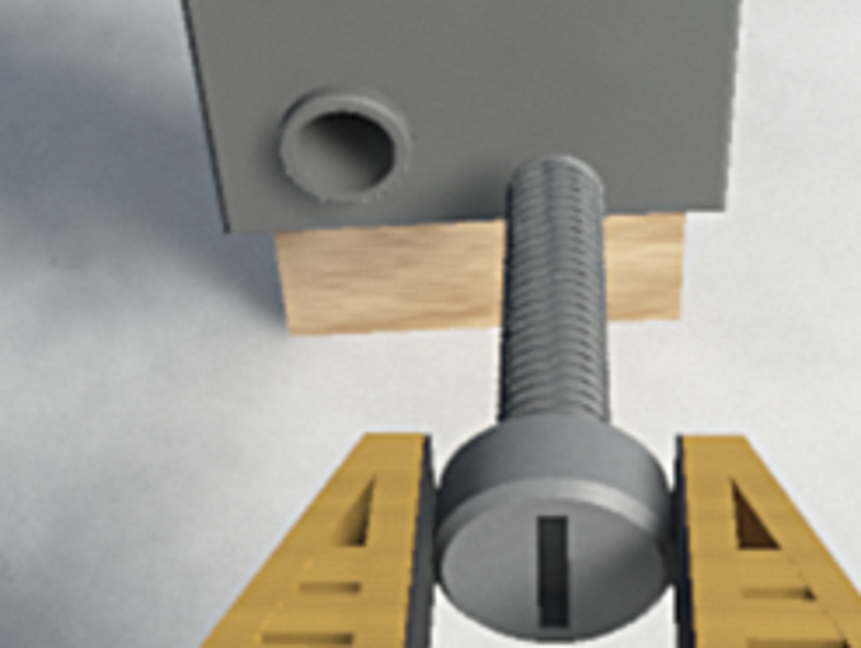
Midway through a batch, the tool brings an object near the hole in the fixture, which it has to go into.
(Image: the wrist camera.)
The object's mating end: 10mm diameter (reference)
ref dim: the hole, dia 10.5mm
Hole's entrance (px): (344, 153)
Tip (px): (554, 192)
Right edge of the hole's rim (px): (396, 152)
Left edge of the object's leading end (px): (506, 191)
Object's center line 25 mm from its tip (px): (553, 356)
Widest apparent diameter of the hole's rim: 104 px
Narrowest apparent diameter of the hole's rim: 83 px
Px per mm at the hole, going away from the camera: 8.0
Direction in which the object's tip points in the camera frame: [0.04, -0.64, 0.77]
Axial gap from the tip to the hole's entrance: 3.8 mm
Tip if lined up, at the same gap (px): (342, 176)
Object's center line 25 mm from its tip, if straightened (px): (568, 365)

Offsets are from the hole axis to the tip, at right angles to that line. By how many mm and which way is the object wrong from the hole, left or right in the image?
21.1 mm right

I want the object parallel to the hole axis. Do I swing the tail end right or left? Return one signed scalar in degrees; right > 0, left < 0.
3

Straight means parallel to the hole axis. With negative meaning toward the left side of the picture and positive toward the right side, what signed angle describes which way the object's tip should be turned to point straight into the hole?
-3°

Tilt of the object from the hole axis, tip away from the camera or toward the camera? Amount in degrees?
3° away

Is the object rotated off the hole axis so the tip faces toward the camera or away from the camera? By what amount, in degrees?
3° away

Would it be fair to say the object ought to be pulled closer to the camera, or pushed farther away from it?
pulled

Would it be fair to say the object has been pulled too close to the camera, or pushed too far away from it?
pushed
